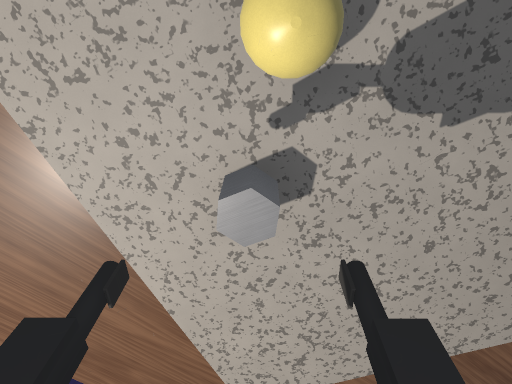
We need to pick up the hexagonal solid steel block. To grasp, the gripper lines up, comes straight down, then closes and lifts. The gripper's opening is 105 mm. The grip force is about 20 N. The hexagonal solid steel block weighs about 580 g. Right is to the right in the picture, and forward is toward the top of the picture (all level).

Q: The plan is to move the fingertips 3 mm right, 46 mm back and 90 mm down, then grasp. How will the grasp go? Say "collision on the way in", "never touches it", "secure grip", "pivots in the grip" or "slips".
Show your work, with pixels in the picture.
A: Open fingertips: [184, 238] and [311, 237]
Their height above the table: 27 mm
Way in: clear.
The fingers overlap it by 16 mm from their tips.
They meet a corner or a slope.
That's too steep for friction to hold.
Answer: slips

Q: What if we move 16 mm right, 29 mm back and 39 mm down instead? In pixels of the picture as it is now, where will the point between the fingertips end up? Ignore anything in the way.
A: [264, 262]

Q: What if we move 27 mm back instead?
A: [234, 307]
